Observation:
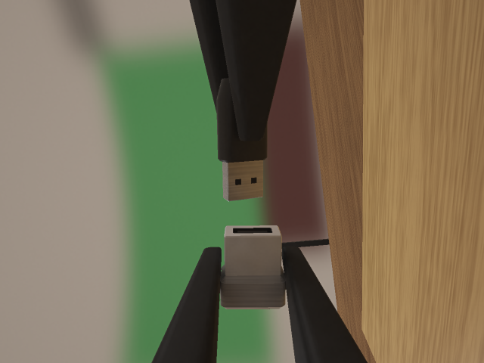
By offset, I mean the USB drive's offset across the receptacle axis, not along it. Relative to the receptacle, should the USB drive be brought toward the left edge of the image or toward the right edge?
It should be brought toward the right edge.
